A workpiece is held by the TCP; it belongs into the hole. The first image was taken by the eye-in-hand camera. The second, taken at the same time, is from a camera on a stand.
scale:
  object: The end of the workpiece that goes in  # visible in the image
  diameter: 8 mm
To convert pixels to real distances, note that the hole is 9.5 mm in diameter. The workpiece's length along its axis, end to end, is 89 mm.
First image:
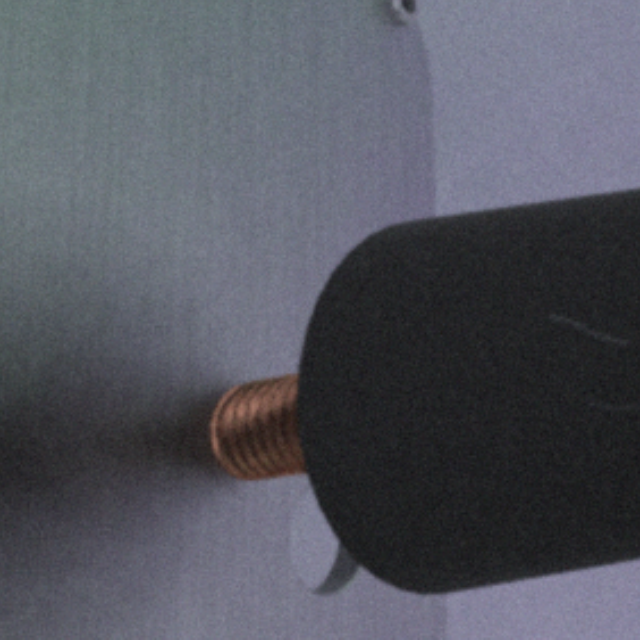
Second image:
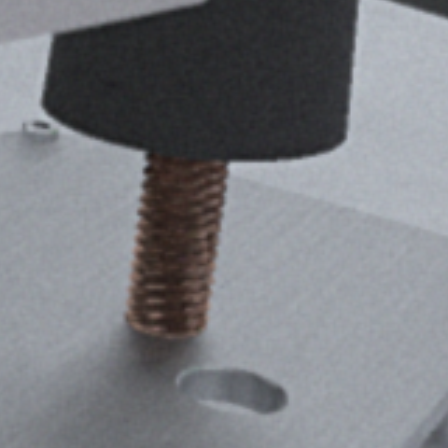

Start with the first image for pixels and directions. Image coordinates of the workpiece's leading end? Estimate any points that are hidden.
(247, 431)

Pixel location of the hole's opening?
(331, 534)

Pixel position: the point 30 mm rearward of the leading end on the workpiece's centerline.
(545, 384)

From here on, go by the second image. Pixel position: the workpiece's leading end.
(165, 324)

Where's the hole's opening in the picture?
(232, 389)

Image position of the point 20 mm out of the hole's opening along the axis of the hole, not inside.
(277, 177)

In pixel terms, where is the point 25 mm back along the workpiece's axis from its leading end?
(200, 62)

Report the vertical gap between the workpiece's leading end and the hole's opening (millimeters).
0.4 mm

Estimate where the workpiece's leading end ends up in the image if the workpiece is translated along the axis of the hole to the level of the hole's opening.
(164, 327)

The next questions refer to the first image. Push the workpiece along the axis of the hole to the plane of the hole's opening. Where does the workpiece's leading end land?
(243, 432)

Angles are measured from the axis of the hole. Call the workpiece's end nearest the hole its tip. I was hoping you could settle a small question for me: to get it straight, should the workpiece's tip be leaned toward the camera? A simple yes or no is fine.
Yes

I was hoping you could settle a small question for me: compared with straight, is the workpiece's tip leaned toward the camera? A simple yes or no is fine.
No

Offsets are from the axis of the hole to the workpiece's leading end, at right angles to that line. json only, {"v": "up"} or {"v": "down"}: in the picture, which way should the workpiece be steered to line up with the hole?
{"v": "down"}

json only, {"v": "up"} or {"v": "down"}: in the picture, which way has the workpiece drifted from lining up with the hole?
{"v": "up"}

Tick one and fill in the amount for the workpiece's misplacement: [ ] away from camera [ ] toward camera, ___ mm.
Toward camera, 9.6 mm

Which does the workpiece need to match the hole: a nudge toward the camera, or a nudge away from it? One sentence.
It needs a nudge away from the camera.

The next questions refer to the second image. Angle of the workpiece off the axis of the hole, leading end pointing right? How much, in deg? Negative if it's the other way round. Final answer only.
3

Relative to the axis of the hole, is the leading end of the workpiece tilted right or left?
right
